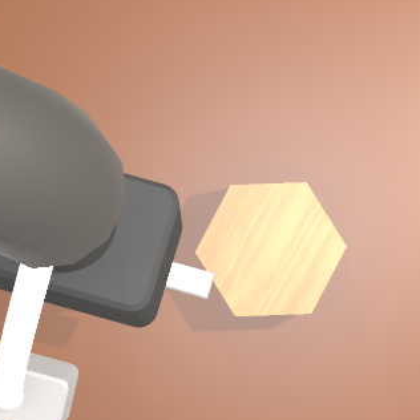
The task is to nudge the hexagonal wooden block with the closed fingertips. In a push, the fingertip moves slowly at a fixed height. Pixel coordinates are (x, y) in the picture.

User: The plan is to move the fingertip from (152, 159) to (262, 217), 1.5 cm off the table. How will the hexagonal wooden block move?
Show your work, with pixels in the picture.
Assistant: In the picture, it goes mostly right.
The center of mass is at (271, 248).
The push's line passes above the center of mass.
Pushing right, above the center of mass, turns it clockwise.
Answer: It slides, and turns clockwise by about 10° (seen from above).
